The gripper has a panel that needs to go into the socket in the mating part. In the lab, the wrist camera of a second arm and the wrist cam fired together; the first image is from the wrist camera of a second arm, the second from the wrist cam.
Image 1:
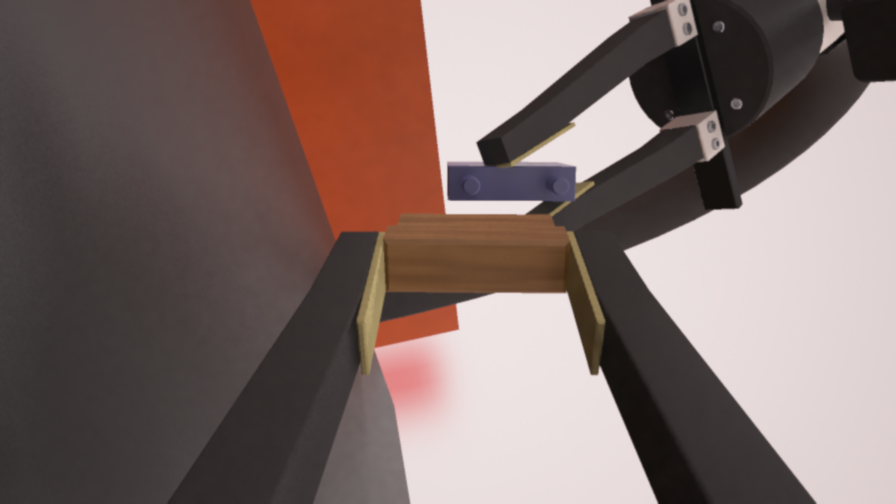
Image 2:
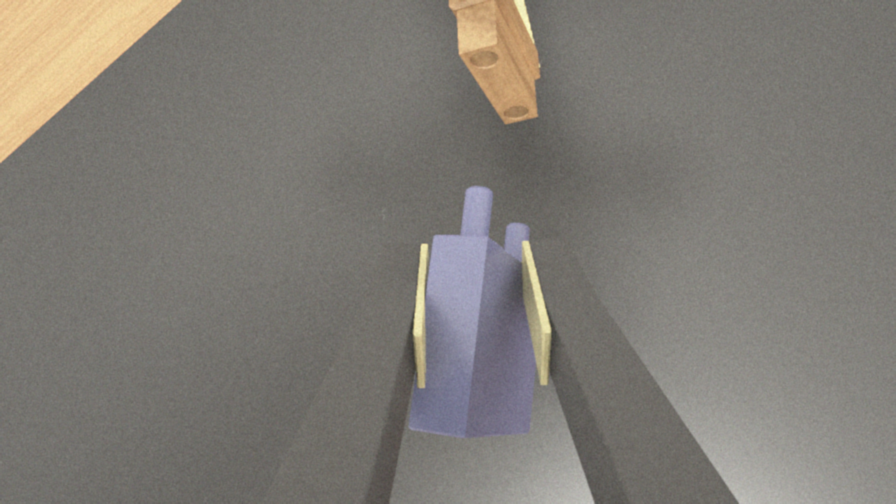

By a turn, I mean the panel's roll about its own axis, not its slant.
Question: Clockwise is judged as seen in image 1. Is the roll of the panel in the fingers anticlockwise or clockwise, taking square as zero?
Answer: Clockwise

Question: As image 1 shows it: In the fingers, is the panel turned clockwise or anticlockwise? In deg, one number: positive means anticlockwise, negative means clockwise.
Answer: -22

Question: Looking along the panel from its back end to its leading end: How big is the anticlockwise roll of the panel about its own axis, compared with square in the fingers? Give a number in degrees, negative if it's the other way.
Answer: 22

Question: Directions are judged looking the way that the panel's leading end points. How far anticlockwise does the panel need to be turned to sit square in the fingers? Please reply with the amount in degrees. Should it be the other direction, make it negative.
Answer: -22
